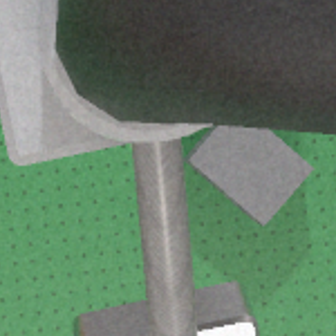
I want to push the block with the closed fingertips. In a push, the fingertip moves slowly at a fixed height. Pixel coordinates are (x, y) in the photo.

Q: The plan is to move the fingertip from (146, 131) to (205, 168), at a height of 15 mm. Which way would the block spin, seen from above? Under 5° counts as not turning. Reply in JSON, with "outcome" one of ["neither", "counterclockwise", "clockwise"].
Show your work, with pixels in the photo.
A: In the photo, it goes mostly right.
The center of mass is at (246, 163).
The push's line passes below the center of mass.
Pushing right, below the center of mass, turns it counterclockwise.
Answer: {"outcome": "counterclockwise"}
